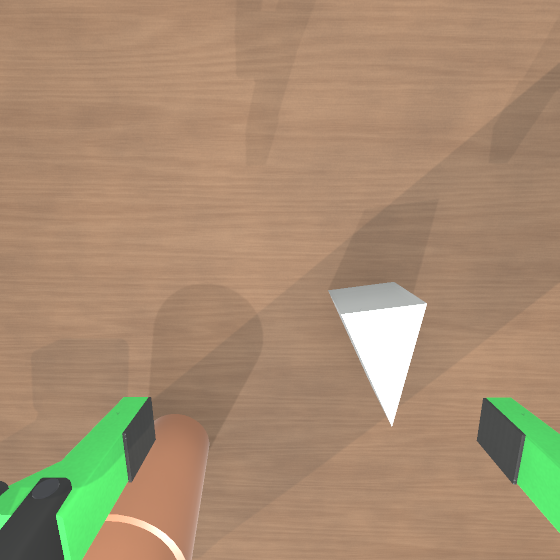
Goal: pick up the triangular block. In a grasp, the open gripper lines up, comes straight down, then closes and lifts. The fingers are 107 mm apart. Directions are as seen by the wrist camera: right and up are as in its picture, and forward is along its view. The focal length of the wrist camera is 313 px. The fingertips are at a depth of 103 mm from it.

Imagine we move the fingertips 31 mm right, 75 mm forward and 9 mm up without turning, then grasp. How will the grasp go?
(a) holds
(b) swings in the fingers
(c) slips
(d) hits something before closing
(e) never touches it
a

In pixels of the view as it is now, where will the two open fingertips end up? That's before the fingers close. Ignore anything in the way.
[260, 345] and [450, 345]

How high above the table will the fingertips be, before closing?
15 mm

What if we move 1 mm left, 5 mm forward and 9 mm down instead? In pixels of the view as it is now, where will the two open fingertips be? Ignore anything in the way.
[156, 439] and [467, 440]

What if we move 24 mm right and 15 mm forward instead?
[232, 400] and [516, 401]

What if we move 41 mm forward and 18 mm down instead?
[189, 418] and [422, 418]
